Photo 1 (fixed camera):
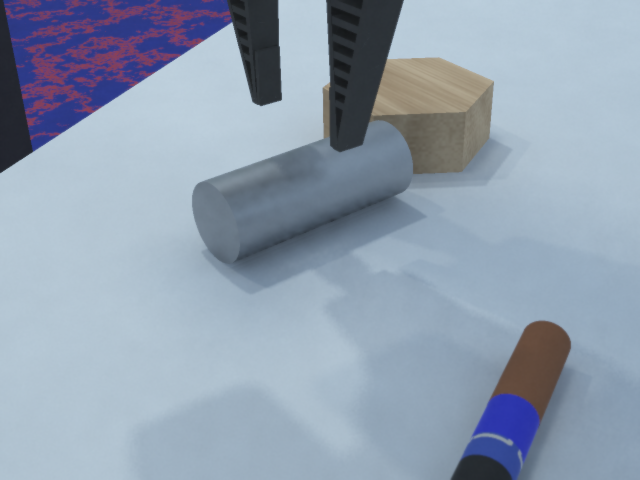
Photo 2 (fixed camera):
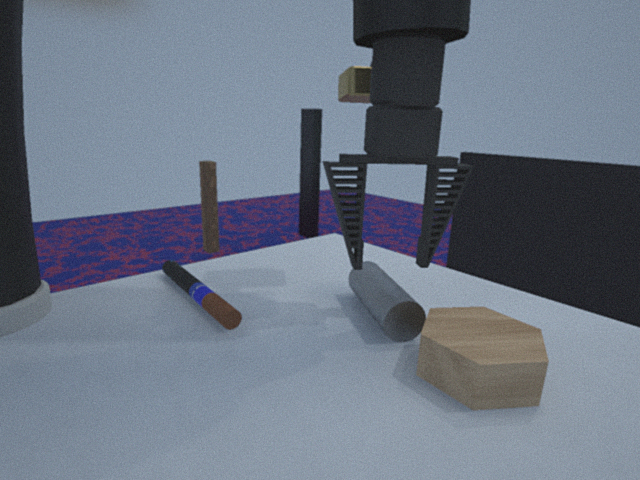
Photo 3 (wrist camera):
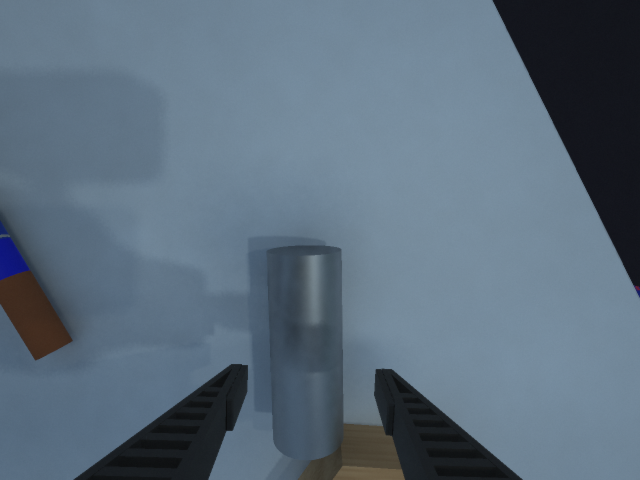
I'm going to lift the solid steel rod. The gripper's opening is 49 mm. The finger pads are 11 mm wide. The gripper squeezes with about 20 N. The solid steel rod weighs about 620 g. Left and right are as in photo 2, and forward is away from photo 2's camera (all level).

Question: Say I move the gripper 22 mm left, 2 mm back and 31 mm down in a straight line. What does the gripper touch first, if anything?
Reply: The solid steel rod
